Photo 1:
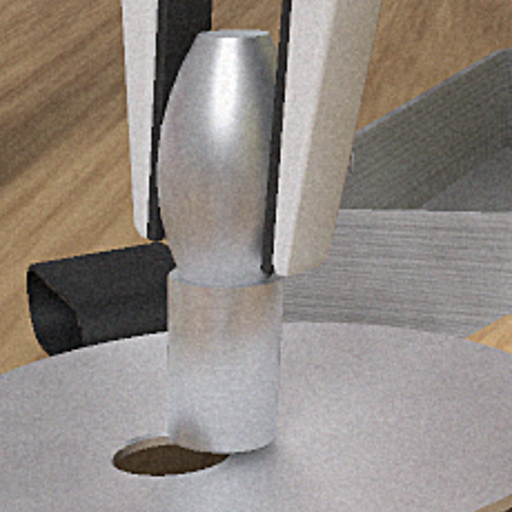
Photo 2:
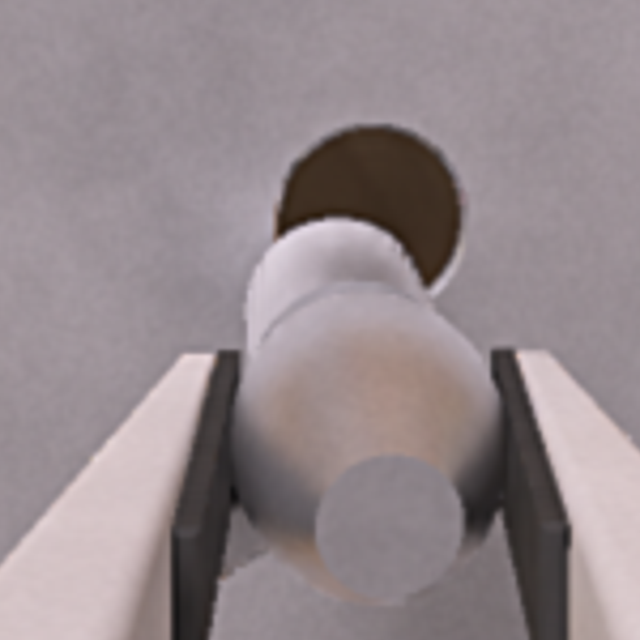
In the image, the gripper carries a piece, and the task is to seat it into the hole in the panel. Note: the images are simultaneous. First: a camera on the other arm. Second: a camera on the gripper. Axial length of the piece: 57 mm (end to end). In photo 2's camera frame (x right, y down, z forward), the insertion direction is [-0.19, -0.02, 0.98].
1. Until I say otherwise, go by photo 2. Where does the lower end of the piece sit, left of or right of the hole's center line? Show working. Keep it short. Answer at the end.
Tip at (335, 305), hole at (371, 221)
Gap along the axis ≈ 0.8 mm
Pushed straight in, it lands at (334, 303)
Its miss has a component of 37.6 px left
Scale that way ≈ 10.73 px/mm
Offset = 37.6 / 10.73 = 3.5 mm
So: left
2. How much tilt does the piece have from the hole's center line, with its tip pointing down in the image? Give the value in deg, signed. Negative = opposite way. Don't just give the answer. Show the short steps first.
Tip at (335, 305)
50 mm back along its center line: (380, 488)
If it were straight, that would be at (408, 429)
The difference has a component of 59.2 px down in the image
At about 14.68 px/mm, that's 59.2 / 14.68 = 4.0 mm
Its back end leans asin(4.0 / 50) = 5° that way, so its tip points up in the image
So: -5
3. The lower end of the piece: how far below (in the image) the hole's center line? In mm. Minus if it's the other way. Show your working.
Tip at (335, 305), hole at (371, 221)
Gap along the axis ≈ 0.8 mm
Pushed straight in, it lands at (334, 303)
Its miss has a component of 80.9 px down in the image
Scale that way ≈ 10.73 px/mm
Offset = 80.9 / 10.73 = 7.5 mm
So: +7.5
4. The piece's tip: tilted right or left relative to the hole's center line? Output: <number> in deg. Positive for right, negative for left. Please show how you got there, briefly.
Tip at (335, 305)
50 mm back along its center line: (380, 488)
If it were straight, that would be at (408, 429)
The difference has a component of 27.9 px left
At about 14.66 px/mm, that's 27.9 / 14.66 = 1.9 mm
Its back end leans asin(1.9 / 50) = 2° that way, so its tip points right
So: +2
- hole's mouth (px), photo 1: (170, 452)
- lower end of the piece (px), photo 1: (221, 435)
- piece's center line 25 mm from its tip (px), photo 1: (226, 269)
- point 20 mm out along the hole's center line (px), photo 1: (160, 322)
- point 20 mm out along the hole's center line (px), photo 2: (400, 252)
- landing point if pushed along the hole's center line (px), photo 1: (221, 440)
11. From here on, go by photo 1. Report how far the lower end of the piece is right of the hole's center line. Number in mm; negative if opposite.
+7.7
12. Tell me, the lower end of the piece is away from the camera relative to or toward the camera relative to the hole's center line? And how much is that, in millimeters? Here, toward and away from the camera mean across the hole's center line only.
3.2 mm away
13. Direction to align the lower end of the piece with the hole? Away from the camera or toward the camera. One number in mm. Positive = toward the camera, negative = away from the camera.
+3.2
